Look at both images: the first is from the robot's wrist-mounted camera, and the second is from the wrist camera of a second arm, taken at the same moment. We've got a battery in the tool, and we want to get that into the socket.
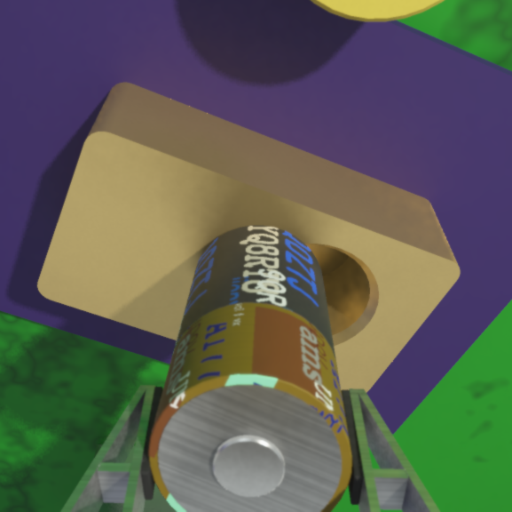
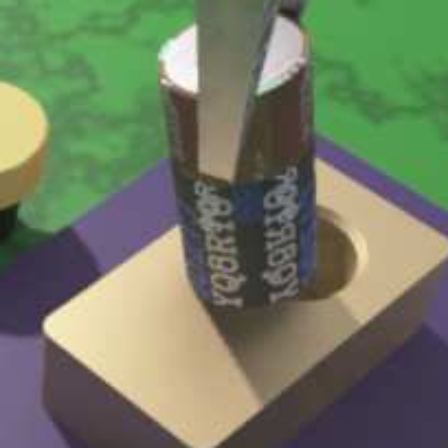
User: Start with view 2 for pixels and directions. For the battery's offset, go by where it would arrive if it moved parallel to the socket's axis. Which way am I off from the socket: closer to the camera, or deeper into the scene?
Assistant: Closer to the camera.
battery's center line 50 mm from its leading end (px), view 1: x=251, y=417
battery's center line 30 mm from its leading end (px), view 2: x=242, y=167
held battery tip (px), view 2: x=251, y=262
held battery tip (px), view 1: x=258, y=284
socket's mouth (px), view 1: x=307, y=300
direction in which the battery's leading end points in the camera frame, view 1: [0.07, -0.30, 0.95]
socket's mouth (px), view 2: x=294, y=248
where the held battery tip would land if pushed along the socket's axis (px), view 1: x=258, y=275
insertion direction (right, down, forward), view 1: [0.04, -0.51, 0.86]
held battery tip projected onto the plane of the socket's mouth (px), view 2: x=248, y=273

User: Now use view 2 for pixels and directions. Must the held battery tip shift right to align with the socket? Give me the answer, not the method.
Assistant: yes

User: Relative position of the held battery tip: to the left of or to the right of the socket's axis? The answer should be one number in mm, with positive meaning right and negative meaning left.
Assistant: -9.9

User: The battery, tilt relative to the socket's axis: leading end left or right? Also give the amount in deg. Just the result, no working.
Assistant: right, 13 degrees
